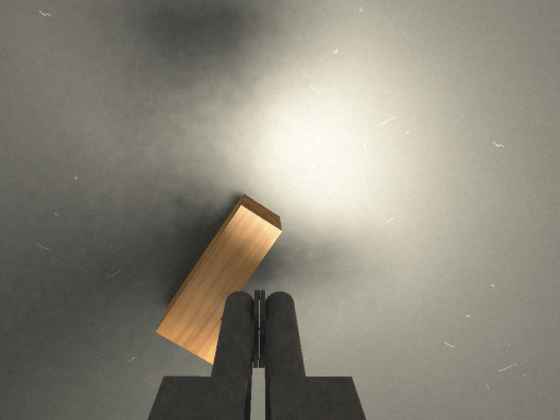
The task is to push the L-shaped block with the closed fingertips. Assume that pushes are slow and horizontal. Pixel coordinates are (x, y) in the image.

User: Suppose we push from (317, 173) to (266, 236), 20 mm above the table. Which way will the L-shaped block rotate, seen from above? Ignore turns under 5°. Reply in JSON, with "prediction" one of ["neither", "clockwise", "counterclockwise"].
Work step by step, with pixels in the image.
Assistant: In the image, it goes mostly down.
The center of mass is at (221, 285). Projected to the push's height, it's at (220, 292).
The push's line passes through the center of mass.
Pushing down, through the center of mass, slides it with almost no turn.
Answer: {"prediction": "neither"}
